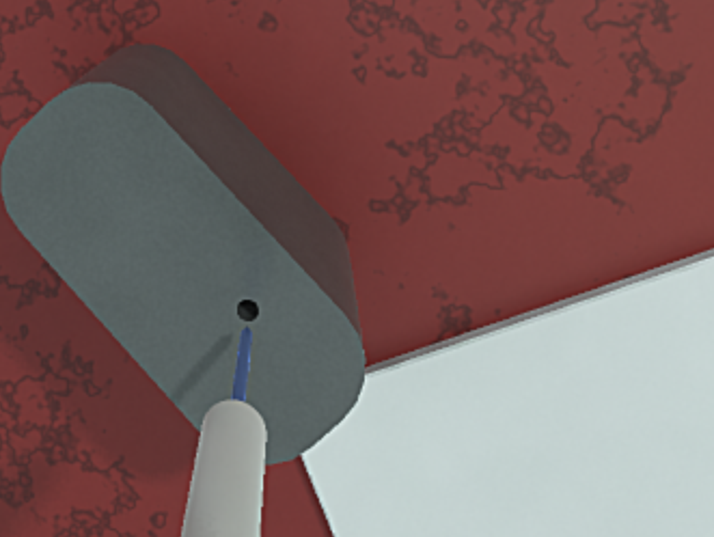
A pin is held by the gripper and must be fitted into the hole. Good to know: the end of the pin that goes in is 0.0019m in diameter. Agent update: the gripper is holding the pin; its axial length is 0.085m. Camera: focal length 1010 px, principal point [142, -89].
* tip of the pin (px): [247, 327]
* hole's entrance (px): [247, 310]
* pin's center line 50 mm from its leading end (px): [222, 516]
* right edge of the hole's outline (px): [259, 312]
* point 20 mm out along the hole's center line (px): [240, 365]
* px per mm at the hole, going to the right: 6.3
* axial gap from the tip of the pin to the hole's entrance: 5.0 mm
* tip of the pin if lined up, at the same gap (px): [246, 323]
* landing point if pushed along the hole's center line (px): [249, 314]
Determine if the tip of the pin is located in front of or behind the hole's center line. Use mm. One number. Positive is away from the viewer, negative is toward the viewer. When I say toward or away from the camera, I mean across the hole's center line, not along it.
+0.6
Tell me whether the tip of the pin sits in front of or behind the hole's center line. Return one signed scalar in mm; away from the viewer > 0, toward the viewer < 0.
+0.6
